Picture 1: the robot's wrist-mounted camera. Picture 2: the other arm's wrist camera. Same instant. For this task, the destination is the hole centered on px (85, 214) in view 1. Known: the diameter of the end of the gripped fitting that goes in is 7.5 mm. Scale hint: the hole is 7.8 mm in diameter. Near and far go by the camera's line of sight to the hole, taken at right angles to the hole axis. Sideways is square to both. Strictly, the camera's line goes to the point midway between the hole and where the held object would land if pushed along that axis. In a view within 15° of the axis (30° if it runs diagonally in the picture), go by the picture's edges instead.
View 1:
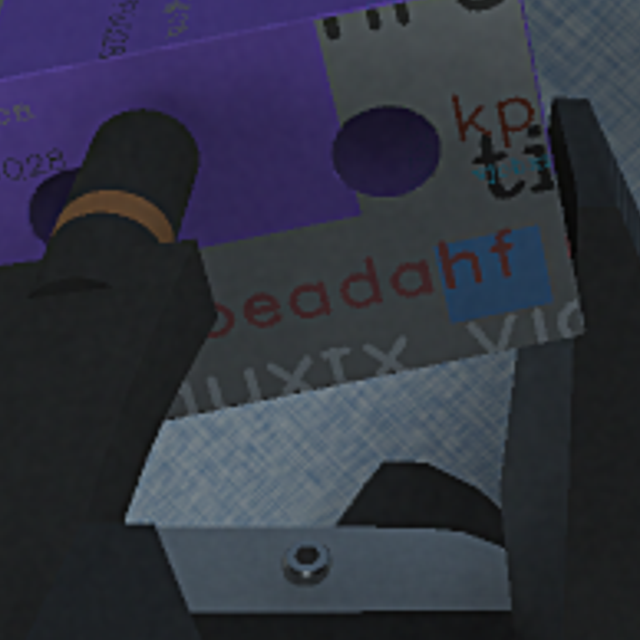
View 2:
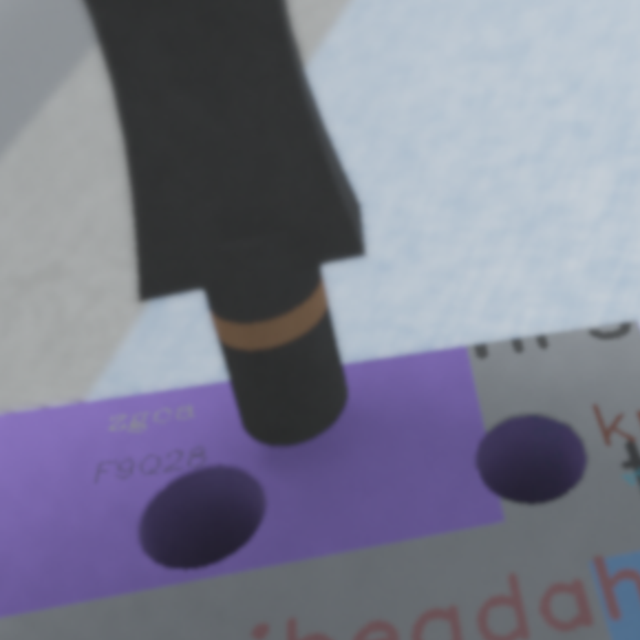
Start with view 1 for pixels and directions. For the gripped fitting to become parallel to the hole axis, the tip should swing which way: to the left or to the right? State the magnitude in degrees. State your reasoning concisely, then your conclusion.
Tip at (146,152)
30 mm back along its center line: (10,525)
If it were straight, that would be at (73,523)
The difference has a component of 60.5 px to the left
At about 20.37 px/mm, that's 60.5 / 20.37 = 3.0 mm
Its back end leans asin(3.0 / 30) = 6° that way, so its tip points to the right
Answer: left, 6°
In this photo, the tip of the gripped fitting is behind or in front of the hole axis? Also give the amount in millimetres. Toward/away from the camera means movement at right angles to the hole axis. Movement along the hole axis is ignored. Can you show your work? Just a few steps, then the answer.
View 1: tip at (146,152), hole at (85,214)
View 2: tip at (296,406), hole at (203,514)
Let g be the gap along the axis, d the offset away from view 1's camera, and s the offset to the right in view 1
s ≈ 3.2 mm
In view 1 it looks -4.5 mm out along the axis: 0.63 g + 0.78 d - 0.02 s = -4.5
In view 2 it looks 4.9 mm out along the axis: 0.67 g - 0.6 d - 0.44 s = 4.9
Solving: g = 2.5 mm, d = -7.7 mm
Answer: in front, 7.7 mm
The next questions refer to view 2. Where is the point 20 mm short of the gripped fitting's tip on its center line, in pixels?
(235,168)
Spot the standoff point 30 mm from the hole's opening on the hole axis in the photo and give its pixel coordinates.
(132,114)
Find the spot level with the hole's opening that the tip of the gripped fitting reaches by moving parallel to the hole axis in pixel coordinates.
(299,431)
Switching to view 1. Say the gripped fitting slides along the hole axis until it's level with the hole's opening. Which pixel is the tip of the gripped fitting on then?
(150,131)
